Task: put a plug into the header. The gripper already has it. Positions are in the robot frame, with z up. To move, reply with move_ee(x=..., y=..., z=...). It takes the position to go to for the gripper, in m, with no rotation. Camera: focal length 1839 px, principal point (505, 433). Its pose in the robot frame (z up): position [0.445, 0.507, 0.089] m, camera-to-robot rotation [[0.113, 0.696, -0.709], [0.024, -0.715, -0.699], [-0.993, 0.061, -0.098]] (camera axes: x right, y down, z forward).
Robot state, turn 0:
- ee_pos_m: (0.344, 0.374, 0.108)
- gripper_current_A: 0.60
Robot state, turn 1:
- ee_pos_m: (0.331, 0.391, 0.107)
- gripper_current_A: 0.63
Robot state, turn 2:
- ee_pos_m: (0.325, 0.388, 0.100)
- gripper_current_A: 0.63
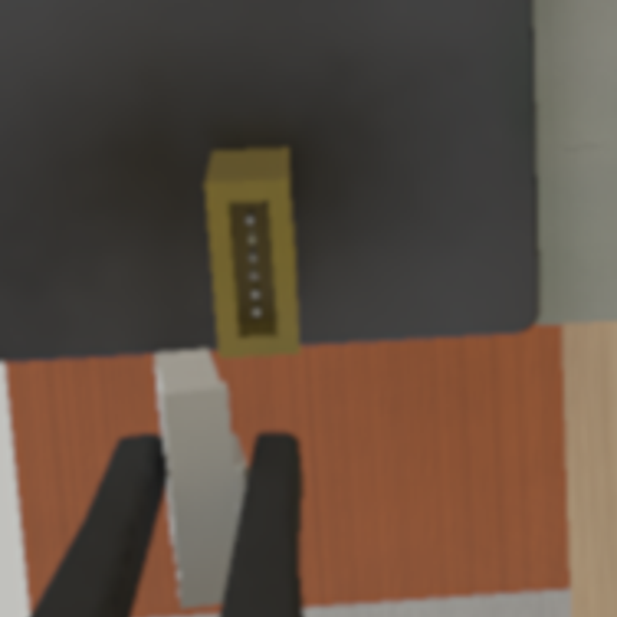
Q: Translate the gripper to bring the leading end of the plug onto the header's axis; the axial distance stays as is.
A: move_ee(x=0.325, y=0.388, z=0.095)
